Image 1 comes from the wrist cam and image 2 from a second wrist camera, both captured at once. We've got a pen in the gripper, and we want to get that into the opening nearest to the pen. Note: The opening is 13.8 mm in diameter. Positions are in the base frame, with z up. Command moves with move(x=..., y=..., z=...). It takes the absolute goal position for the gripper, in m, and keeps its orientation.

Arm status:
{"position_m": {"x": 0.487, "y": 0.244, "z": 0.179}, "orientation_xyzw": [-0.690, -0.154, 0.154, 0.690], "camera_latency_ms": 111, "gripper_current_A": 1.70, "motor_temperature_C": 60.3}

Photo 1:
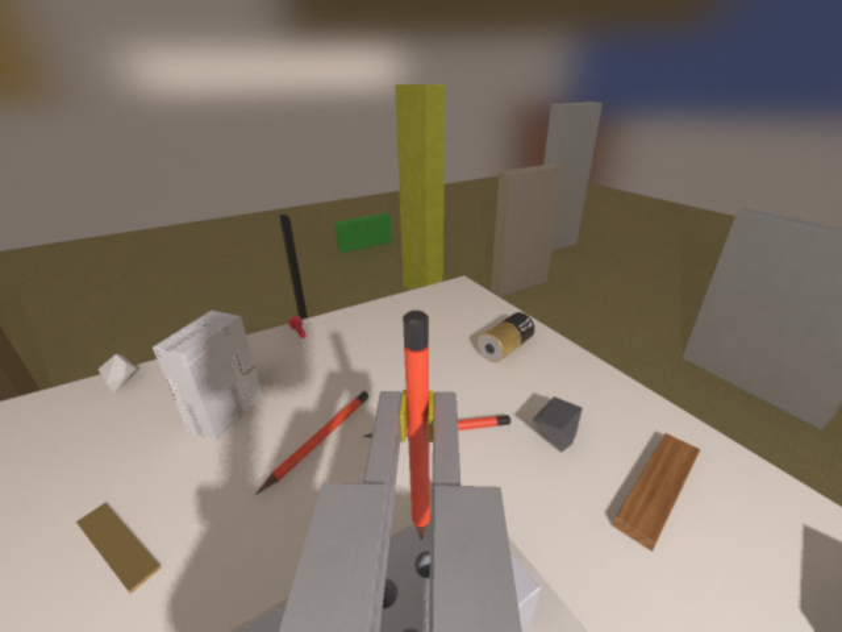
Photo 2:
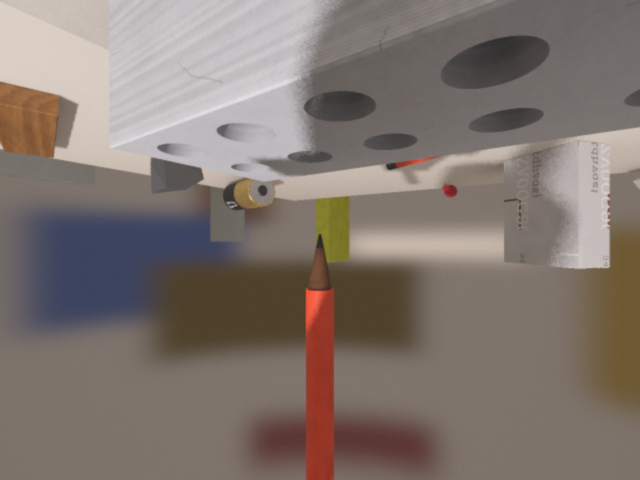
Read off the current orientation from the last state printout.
[-0.690, -0.154, 0.154, 0.690]
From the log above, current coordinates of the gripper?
{"x": 0.487, "y": 0.244, "z": 0.179}
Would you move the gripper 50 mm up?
move(x=0.487, y=0.244, z=0.229)
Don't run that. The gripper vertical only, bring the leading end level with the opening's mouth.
move(x=0.487, y=0.244, z=0.155)
